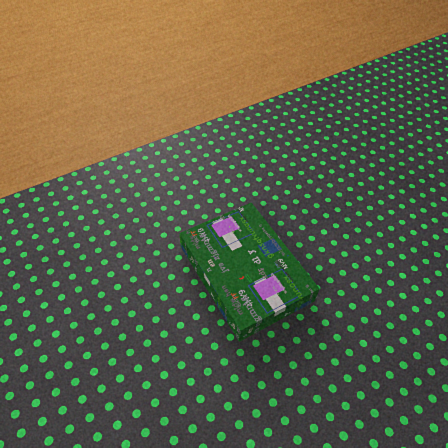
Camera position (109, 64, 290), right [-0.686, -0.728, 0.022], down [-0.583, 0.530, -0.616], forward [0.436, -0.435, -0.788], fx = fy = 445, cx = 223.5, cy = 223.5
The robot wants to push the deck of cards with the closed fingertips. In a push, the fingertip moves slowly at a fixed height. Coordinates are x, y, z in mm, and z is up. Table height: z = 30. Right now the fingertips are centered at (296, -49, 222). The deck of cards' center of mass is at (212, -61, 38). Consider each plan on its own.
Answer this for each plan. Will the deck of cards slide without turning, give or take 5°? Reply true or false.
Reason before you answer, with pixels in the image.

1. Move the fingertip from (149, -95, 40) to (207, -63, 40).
Center of mass: (245, 266)
Path: (354, 295) to (253, 267)
Looking along the push, its line passes 1 mm left of the center of mass.
The fingertip meets that side 47° from head-on, so it slides along it, and the force ends up left of the center of mass.
That turns it clockwise.
Answer: false

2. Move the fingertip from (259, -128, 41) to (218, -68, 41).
Center of mass: (245, 266)
Path: (264, 177) to (247, 252)
Looking along the push, its line passes 1 mm right of the center of mass.
The fingertip meets that side 48° from head-on, so it slides along it, and the force ends up right of the center of mass.
That turns it counterclockwise.
Answer: false

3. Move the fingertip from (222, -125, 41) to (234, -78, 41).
Center of mass: (245, 266)
Path: (297, 205) to (241, 231)
Looking along the push, its line passes 25 mm right of the center of mass.
Pushing on the right turns it counterclockwise.
Answer: false

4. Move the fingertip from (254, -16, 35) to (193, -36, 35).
Center of mass: (245, 266)
Path: (153, 267) to (239, 310)
Looking along the push, its line passes 29 mm right of the center of mass.
Pushing on the right turns it counterclockwise.
Answer: false

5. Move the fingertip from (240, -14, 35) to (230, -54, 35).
Center of mass: (245, 266)
Path: (164, 283) to (220, 258)
Looking along the push, its line passes 16 mm left of the center of mass.
Pushing on the left turns it clockwise.
Answer: false

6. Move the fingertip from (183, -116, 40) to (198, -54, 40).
Center of mass: (245, 266)
Path: (332, 245) to (253, 284)
Looking along the push, its line passes 15 mm left of the center of mass.
Pushing on the left turns it clockwise.
Answer: false
